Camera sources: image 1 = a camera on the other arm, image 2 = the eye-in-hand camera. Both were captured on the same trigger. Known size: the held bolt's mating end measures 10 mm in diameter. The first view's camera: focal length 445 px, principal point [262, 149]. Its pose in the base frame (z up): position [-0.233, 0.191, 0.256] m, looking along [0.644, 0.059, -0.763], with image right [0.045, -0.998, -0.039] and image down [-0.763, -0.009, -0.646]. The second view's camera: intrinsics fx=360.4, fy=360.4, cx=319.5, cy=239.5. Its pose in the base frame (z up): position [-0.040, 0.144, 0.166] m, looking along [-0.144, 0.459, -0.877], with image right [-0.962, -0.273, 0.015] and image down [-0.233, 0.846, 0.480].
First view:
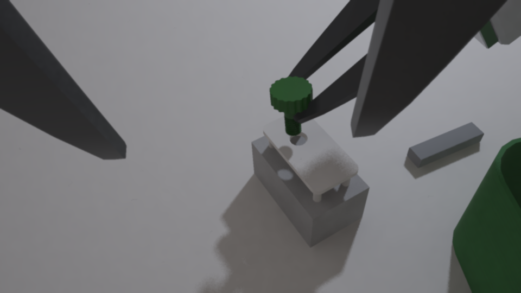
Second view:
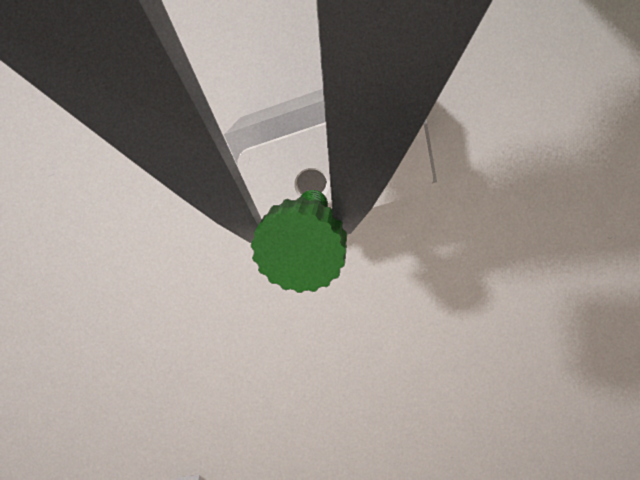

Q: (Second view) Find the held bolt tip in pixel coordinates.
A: [313, 203]

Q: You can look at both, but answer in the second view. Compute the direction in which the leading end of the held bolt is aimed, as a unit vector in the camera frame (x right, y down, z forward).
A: [0.11, -0.50, 0.86]

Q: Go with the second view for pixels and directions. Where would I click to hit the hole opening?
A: [311, 184]

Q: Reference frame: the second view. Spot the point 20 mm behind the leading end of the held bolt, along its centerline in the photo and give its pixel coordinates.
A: [304, 233]

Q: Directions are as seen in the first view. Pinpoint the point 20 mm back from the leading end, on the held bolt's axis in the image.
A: [291, 104]

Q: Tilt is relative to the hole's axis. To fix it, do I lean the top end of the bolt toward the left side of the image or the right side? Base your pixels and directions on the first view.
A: Right side

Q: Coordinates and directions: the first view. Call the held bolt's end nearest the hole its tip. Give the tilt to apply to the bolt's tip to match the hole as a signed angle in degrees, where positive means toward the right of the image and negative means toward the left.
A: -4°

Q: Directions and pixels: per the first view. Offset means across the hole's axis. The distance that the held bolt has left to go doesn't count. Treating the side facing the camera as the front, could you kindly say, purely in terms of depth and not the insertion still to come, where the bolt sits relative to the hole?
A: In front of it

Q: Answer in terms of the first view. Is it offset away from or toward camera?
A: Toward

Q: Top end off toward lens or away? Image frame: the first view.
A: away

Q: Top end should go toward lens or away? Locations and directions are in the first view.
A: toward

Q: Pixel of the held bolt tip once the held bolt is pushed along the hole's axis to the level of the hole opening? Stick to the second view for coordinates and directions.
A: [313, 193]

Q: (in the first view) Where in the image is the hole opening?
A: [298, 138]

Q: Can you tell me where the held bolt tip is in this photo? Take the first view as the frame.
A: [293, 131]

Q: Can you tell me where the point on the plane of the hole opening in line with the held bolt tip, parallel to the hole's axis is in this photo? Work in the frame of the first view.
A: [293, 140]

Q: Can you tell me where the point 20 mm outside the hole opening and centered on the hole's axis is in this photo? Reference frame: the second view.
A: [311, 208]

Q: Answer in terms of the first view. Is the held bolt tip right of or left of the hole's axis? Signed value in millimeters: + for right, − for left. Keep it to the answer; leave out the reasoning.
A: -3

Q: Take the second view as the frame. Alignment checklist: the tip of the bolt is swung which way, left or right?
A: right

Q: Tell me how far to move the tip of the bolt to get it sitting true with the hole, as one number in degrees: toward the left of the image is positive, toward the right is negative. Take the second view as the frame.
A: 7°
